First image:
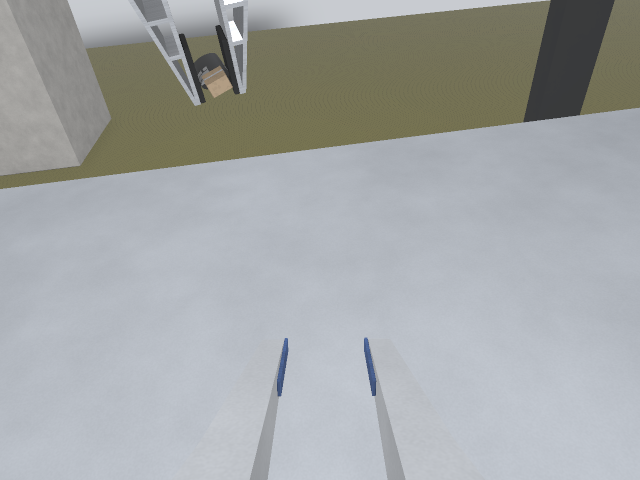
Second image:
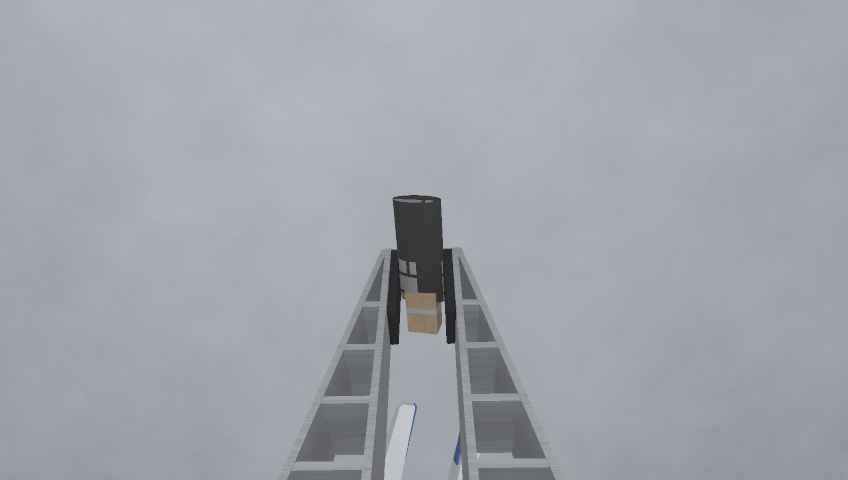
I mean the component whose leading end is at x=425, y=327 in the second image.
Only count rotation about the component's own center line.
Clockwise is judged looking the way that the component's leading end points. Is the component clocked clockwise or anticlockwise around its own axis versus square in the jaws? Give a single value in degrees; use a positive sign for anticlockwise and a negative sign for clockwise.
-15

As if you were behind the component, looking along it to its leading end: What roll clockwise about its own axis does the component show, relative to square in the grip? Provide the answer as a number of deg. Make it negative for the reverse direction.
15

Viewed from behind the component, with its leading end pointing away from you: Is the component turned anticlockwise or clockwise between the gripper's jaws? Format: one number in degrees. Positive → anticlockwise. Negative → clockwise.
-15

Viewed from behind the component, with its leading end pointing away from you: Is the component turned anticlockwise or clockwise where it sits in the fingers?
clockwise
